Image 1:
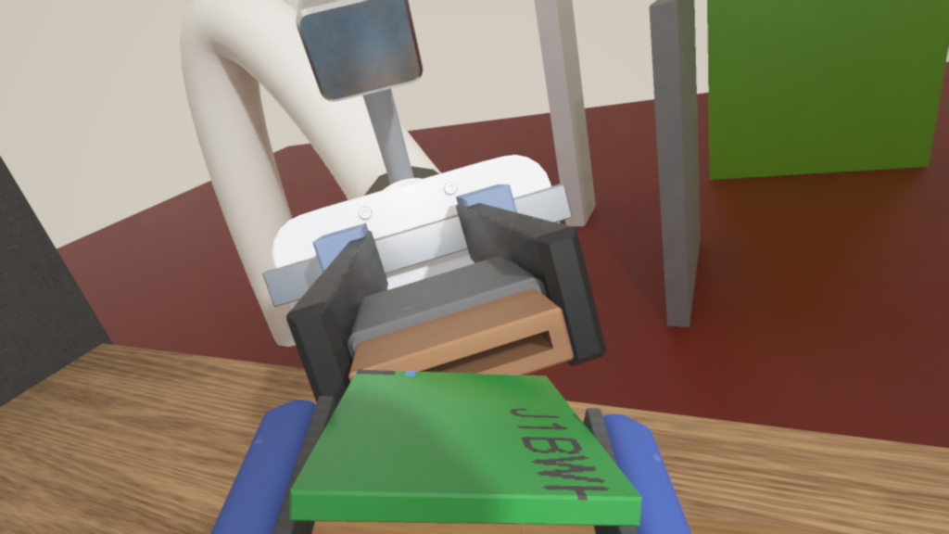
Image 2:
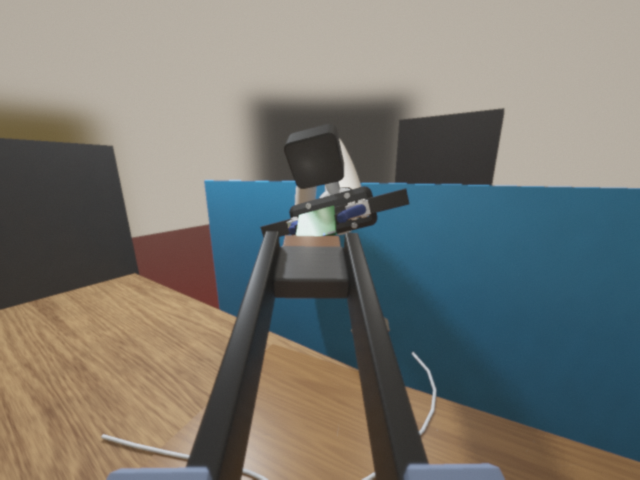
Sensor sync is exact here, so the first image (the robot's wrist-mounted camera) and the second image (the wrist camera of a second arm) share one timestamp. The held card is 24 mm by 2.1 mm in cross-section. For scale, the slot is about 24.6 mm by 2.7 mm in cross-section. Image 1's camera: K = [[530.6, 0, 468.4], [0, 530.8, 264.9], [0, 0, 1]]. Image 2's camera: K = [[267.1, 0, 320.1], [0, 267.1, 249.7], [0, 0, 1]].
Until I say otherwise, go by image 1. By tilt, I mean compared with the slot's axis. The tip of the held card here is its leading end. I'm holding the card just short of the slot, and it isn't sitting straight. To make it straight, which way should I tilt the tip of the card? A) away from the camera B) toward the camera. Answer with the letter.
B
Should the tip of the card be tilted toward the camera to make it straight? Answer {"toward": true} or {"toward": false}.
{"toward": true}
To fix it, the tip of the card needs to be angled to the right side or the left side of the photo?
It needs to be angled to the left side.
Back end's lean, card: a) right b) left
b
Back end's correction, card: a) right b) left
a
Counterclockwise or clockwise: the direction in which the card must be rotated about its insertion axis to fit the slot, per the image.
counterclockwise
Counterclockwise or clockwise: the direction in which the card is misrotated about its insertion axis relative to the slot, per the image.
clockwise
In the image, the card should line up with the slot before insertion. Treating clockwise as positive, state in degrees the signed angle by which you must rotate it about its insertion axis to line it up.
-20°
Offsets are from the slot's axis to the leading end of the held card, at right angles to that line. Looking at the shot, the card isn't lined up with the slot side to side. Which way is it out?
Left
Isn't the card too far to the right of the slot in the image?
No
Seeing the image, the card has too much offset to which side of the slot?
The left
